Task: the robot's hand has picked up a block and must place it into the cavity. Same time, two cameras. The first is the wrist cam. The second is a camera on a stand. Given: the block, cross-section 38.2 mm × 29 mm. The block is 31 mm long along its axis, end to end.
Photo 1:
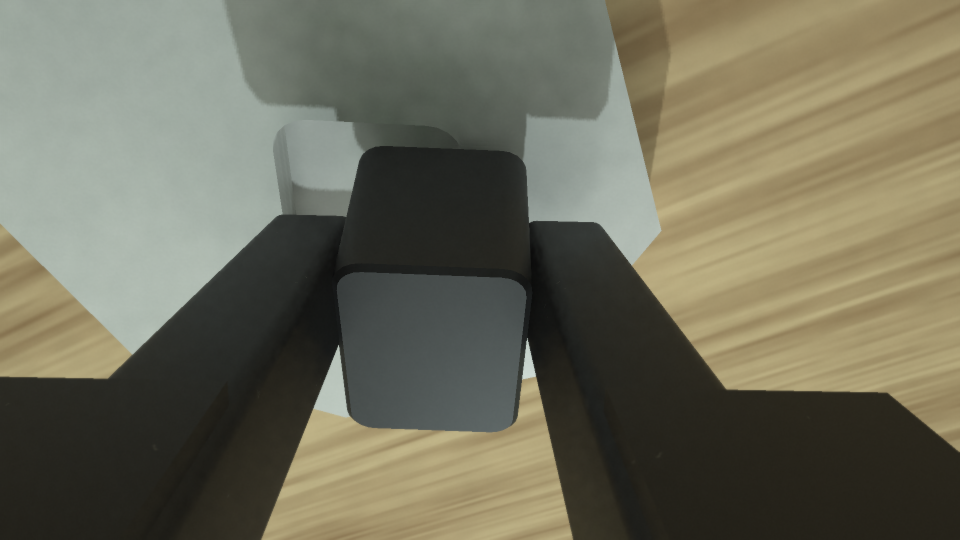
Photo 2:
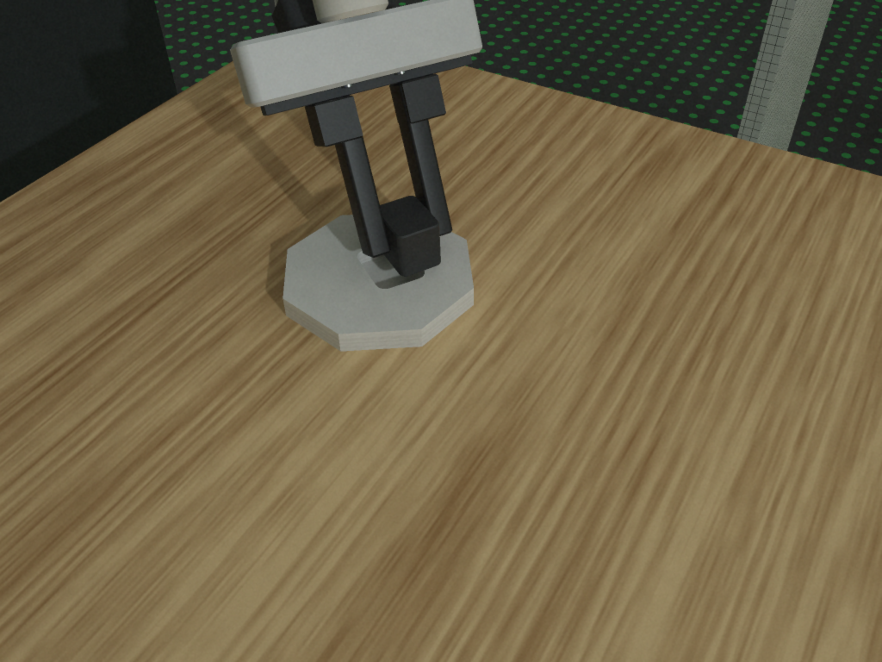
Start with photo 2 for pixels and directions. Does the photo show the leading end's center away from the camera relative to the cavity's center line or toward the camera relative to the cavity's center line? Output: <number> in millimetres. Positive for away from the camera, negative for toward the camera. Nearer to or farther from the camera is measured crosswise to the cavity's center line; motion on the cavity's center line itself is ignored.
4.8
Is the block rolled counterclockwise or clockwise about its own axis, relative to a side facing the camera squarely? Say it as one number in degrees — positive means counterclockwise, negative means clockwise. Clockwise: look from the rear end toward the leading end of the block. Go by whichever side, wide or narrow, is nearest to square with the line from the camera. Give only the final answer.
23.4
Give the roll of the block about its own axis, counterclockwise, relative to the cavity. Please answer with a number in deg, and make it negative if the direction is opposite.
1.1
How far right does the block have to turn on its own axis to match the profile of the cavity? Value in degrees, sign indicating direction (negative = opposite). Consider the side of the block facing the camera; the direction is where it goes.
-1.1
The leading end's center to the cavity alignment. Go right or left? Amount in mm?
Left, 12.5 mm
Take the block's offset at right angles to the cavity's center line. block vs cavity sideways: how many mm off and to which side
12.5 mm, right
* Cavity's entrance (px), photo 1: (371, 219)
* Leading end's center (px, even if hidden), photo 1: (442, 232)
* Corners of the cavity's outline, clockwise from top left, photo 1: (268, 118), (464, 127), (455, 301), (294, 294)
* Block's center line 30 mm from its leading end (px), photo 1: (432, 354)
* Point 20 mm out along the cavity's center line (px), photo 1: (359, 295)
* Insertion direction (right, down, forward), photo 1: [0.00, -0.69, 0.72]
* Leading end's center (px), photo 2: (409, 255)
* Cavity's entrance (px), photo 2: (390, 264)
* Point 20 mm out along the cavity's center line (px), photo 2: (388, 239)
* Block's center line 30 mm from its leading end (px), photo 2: (406, 216)
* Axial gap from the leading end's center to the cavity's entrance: 2.5 mm
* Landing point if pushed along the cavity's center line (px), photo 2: (409, 258)
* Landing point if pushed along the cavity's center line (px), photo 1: (442, 223)
